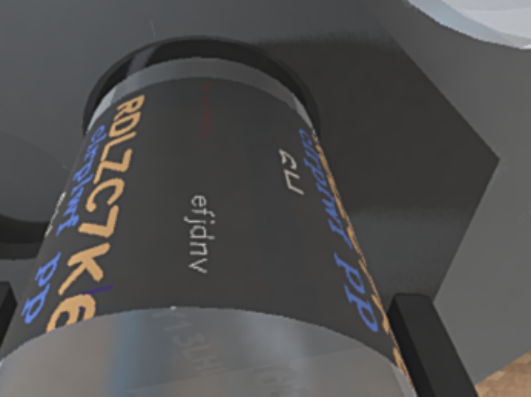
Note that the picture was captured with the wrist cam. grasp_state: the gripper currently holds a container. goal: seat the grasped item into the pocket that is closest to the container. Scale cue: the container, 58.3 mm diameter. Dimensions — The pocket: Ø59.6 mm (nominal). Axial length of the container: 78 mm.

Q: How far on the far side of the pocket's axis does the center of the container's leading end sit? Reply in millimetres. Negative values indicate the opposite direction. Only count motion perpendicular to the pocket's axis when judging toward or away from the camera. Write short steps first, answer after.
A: Leading end at [200, 148], pocket at [200, 140]
Gap along the axis ≈ 2.6 mm
Pushed straight in, it lands at [200, 142]
Its miss has a component of 1.9 px further from the camera
Scale that way ≈ 2.84 px/mm
Offset = 1.9 / 2.84 = 0.7 mm
Answer: 0.7
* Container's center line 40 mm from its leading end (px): [199, 320]
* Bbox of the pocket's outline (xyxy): [90, 42, 311, 215]
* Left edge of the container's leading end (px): [98, 146]
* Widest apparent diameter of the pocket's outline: 222 px
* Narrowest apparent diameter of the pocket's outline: 171 px
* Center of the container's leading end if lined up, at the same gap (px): [200, 146]
